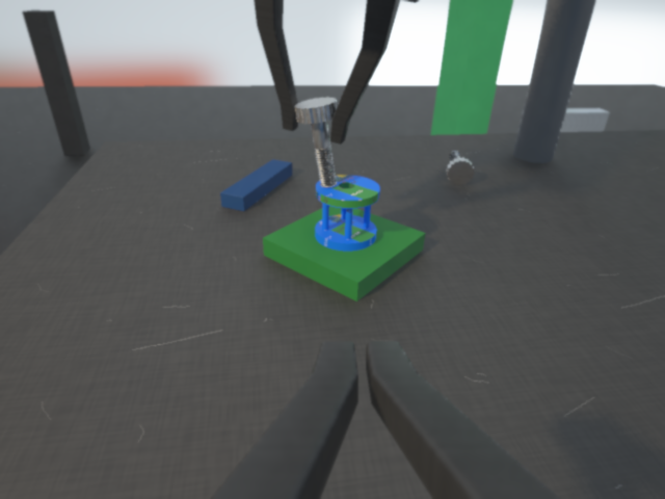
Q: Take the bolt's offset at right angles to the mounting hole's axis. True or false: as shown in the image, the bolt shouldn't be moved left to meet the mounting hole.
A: True

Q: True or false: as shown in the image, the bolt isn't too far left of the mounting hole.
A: False

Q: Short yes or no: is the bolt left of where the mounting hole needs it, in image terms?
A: Yes

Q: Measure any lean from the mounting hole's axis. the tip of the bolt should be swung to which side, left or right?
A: left

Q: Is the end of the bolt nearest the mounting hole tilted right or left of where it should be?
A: right
